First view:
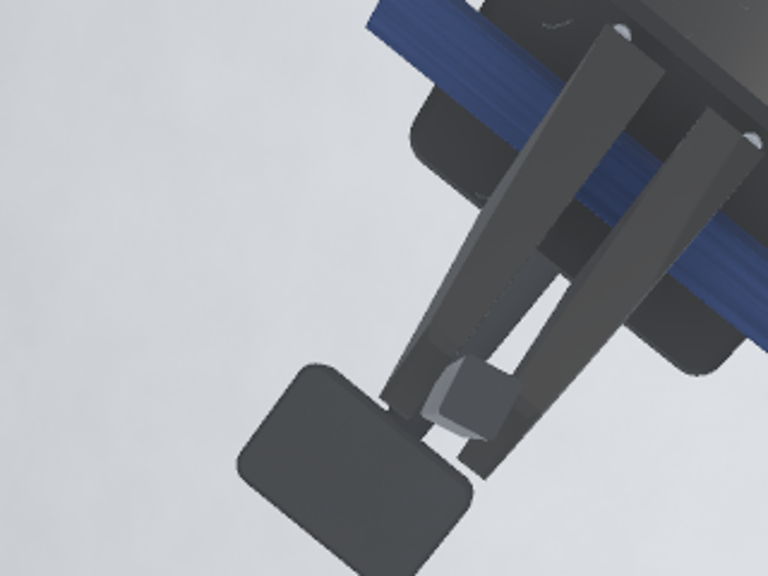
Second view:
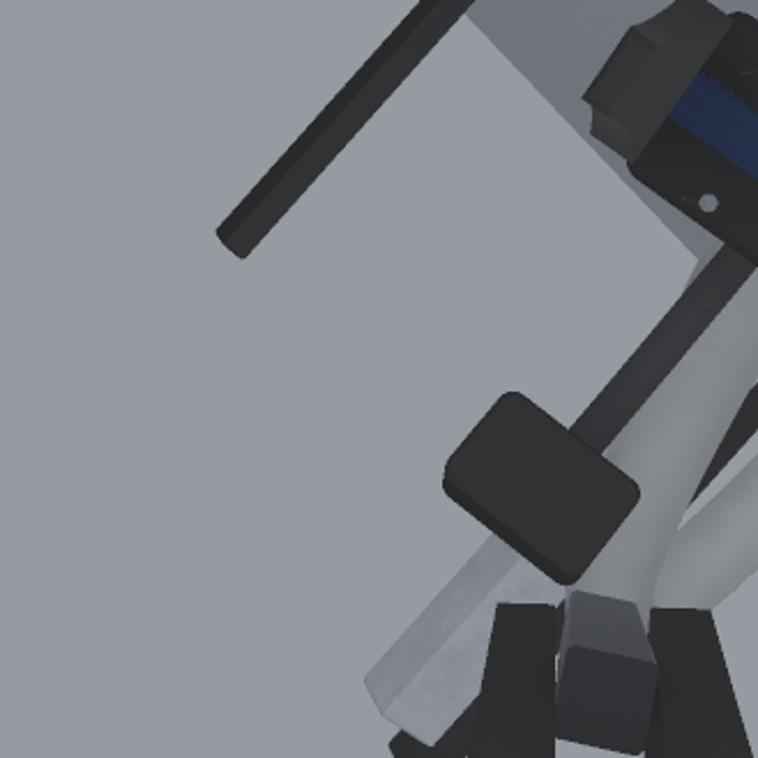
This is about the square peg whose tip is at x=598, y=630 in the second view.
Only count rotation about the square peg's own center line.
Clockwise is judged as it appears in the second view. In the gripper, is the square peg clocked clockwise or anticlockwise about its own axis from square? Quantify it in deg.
clockwise, 10°
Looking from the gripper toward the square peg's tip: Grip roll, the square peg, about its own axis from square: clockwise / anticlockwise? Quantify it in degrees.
clockwise, 10°
